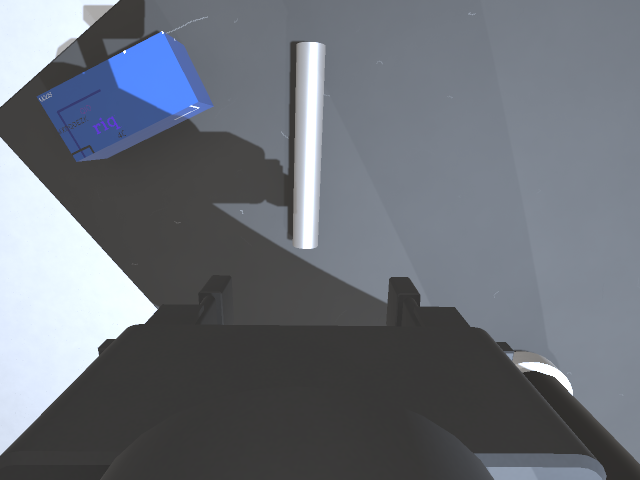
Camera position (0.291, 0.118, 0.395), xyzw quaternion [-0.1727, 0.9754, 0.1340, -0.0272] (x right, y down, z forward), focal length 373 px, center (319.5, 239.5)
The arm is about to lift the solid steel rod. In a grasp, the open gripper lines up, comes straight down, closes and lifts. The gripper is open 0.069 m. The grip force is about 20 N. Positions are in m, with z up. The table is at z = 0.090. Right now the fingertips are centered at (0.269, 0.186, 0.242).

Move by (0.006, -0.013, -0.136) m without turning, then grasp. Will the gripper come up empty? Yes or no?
Yes
